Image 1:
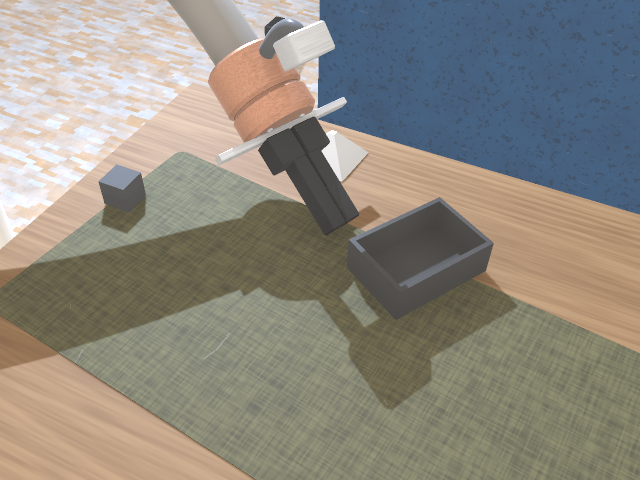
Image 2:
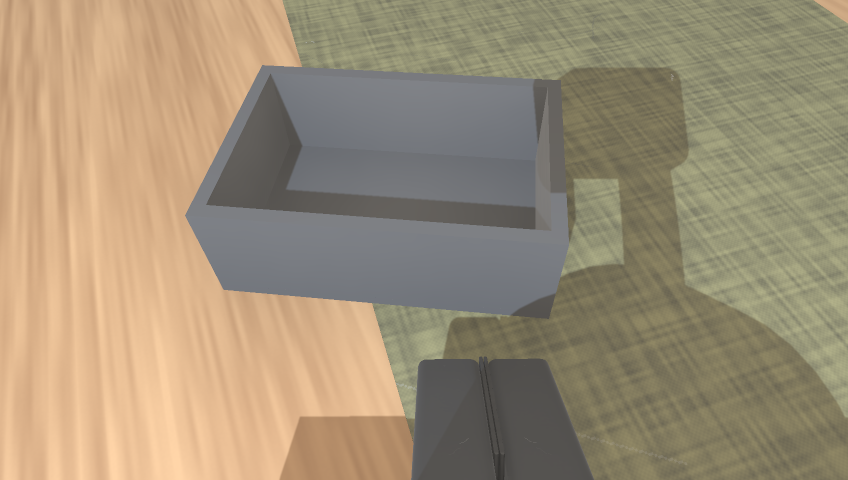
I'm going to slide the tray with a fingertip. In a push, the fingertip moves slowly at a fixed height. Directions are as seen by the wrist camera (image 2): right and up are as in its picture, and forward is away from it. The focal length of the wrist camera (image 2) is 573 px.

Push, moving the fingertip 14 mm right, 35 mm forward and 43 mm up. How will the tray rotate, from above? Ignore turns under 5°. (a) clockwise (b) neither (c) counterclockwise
c

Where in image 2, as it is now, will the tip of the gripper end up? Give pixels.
[518, 219]

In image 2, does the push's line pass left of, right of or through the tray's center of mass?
Right of it
